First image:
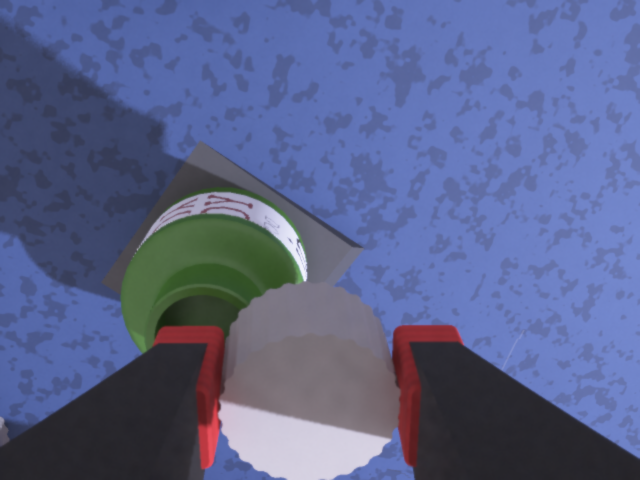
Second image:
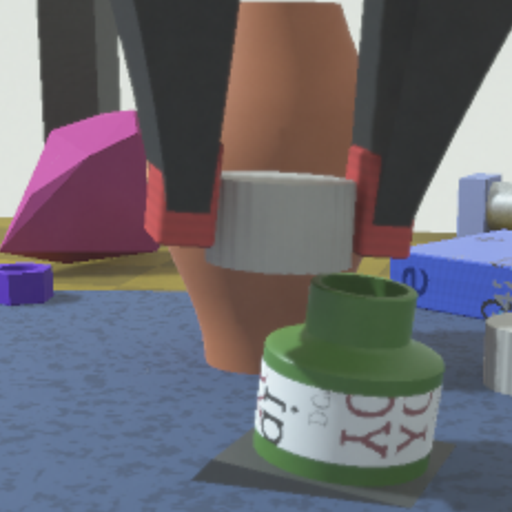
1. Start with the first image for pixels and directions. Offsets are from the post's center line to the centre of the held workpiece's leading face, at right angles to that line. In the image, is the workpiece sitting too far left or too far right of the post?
Right
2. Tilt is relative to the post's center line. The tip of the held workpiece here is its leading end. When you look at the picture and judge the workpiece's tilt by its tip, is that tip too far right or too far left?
The tip is too far left.
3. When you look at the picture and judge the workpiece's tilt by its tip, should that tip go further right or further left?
The tip should go further right.
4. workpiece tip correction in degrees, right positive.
3
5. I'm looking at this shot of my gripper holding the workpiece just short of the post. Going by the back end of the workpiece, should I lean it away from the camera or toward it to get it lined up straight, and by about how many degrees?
Toward the camera, 4°
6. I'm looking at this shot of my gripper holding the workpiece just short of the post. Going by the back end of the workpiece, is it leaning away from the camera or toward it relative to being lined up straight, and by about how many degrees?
Away from the camera, 4°
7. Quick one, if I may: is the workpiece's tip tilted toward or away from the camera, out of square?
Toward
